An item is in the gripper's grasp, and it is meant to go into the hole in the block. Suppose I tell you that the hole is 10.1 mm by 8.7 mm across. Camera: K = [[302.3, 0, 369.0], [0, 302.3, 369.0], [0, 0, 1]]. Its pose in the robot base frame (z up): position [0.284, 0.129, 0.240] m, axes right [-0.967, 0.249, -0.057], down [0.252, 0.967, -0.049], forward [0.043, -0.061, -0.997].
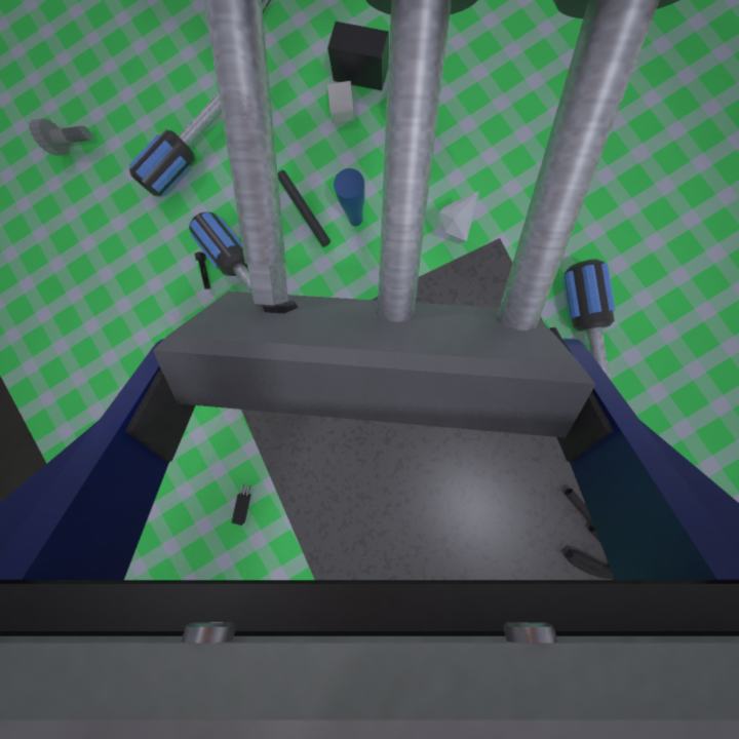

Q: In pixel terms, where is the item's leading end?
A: (270, 302)
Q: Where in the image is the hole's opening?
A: (280, 306)
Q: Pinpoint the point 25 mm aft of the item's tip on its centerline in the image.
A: (257, 191)
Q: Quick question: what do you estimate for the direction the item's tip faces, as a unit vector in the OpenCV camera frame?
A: [-0.04, 0.87, 0.49]
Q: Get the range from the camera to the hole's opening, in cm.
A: 8.6 cm
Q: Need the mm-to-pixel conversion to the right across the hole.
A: 3.9
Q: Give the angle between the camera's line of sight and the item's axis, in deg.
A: 73.5
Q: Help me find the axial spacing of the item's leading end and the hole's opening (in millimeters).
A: 1.5
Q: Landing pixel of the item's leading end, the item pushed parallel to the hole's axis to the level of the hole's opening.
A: (271, 307)
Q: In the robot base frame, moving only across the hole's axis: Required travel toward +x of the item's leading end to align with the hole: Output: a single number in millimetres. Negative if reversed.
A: -2.1
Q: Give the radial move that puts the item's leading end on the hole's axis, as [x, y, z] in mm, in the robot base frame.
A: [-2.1, 0.1, -0.8]
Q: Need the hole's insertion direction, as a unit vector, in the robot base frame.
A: [0.26, 0.75, -0.60]
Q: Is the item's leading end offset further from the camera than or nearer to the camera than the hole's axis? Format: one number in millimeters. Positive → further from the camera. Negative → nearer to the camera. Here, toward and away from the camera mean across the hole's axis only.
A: -0.1
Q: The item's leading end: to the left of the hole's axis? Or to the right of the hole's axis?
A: left
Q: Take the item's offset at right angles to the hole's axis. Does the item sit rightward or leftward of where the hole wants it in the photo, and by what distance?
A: Leftward, 2.2 mm
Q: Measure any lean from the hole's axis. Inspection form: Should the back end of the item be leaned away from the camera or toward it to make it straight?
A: The back end should be leaned 4.9° toward the camera.
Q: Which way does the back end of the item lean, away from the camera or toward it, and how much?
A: Away from the camera, 4.9 degrees.
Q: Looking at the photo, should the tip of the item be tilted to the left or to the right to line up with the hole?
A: To the right.
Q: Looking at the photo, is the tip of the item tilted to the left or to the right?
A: To the left.
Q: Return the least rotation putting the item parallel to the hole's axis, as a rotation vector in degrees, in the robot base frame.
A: [-5, 2, 0]
